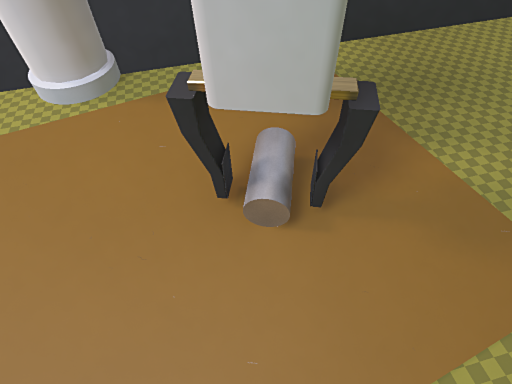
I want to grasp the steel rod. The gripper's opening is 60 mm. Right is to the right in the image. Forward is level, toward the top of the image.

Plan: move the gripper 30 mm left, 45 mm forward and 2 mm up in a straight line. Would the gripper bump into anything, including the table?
Yes.
